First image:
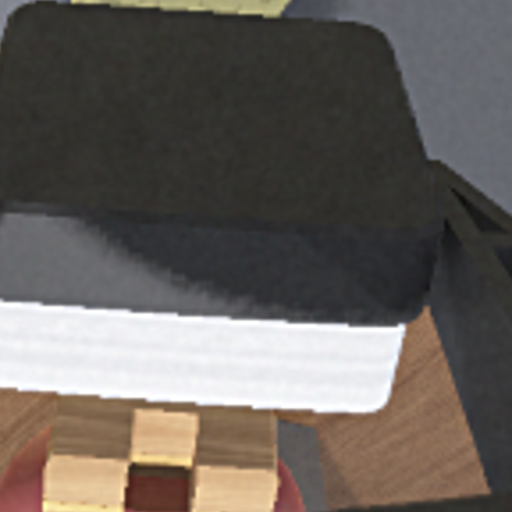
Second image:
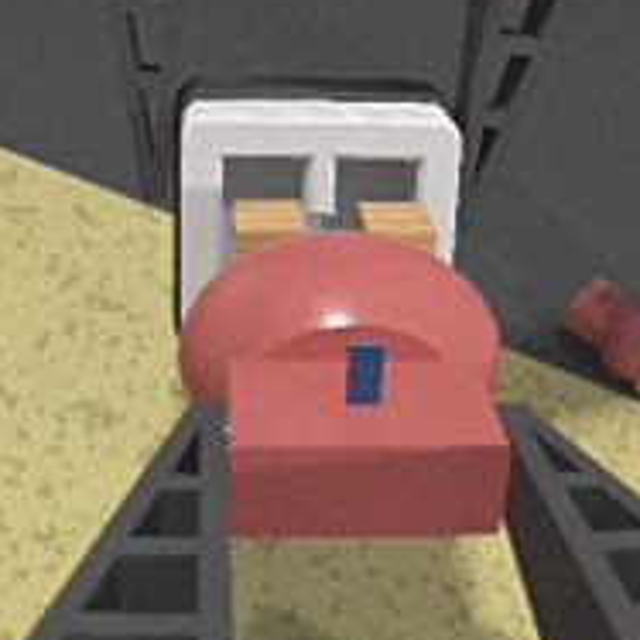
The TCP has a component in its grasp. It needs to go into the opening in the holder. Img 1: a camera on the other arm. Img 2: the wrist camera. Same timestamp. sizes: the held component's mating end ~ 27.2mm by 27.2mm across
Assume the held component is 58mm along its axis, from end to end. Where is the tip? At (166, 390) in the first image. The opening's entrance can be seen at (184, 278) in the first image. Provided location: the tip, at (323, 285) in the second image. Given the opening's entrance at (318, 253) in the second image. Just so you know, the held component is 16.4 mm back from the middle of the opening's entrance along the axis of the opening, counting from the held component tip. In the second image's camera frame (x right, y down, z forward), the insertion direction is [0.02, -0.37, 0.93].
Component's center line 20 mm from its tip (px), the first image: (151, 501)
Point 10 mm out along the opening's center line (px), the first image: (176, 344)
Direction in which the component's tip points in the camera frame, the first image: [0.02, -0.89, -0.45]
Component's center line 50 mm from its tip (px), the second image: (361, 456)
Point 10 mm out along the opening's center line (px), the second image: (323, 276)
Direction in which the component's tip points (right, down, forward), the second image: [0.02, -0.37, 0.93]
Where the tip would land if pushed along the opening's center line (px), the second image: (314, 246)
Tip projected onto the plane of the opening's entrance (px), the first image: (179, 284)
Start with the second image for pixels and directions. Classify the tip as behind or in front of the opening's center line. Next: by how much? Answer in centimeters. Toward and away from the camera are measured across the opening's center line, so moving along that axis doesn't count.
In front, 0.13 cm
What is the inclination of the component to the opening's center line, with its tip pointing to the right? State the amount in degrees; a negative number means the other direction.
0.2
